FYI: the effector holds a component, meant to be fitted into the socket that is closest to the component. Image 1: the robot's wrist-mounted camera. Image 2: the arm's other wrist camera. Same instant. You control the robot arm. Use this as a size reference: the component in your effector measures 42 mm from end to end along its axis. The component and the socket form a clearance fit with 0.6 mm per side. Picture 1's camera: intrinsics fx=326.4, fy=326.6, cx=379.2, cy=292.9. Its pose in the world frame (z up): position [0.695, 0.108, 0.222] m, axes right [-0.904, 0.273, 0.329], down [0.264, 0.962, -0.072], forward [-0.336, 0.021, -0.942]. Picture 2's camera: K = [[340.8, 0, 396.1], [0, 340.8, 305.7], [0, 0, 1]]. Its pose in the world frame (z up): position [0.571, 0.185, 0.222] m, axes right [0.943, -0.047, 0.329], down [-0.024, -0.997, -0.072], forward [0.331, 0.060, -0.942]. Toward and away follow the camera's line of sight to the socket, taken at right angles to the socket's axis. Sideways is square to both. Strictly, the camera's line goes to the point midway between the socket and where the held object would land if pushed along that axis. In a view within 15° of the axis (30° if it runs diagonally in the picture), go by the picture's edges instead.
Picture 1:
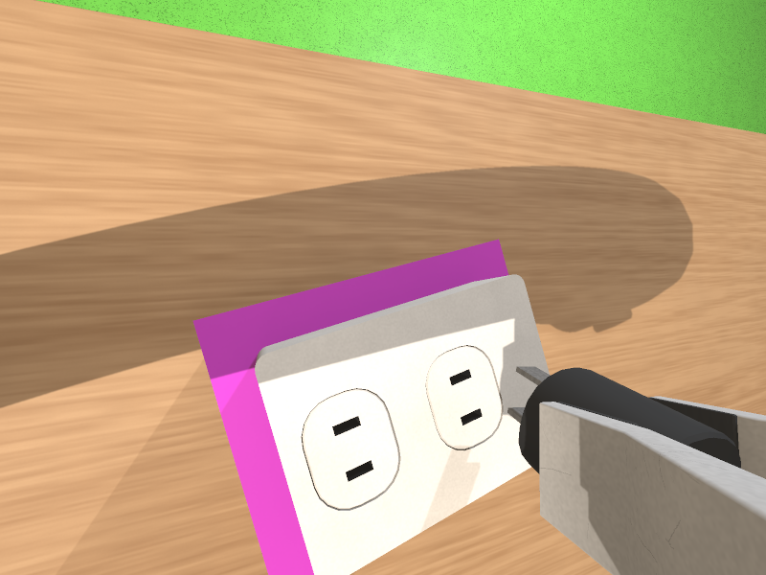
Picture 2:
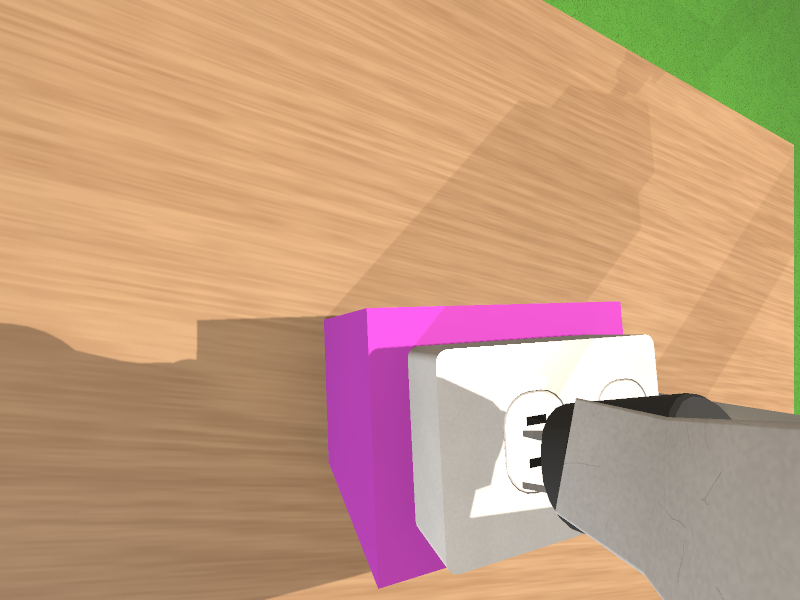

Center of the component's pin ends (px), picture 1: [520, 388]
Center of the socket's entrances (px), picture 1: [466, 397]
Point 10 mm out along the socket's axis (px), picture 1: [486, 405]
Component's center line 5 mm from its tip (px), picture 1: [532, 397]
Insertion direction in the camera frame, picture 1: [-0.33, 0.07, 0.94]
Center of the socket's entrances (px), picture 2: [538, 440]
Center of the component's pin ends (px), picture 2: [530, 460]
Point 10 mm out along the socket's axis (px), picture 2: [563, 451]
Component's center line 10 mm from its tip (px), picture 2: [561, 463]
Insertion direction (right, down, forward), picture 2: [-0.33, 0.07, 0.94]
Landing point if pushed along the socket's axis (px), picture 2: [506, 448]
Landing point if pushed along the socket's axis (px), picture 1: [496, 382]
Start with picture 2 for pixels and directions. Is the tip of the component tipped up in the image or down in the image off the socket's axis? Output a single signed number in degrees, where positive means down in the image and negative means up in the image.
16.0
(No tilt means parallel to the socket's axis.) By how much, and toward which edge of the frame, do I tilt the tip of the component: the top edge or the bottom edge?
16.0° toward the top edge
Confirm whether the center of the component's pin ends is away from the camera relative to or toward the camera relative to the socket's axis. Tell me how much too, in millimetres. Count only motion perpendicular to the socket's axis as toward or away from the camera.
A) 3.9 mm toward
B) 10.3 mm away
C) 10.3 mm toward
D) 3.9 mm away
C
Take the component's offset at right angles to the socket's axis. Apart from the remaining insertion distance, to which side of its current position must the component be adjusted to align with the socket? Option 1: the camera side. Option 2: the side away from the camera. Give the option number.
2
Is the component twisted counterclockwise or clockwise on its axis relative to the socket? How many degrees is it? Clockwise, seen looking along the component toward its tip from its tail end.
Clockwise, 19.3 degrees
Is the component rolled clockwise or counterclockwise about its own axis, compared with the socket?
Clockwise
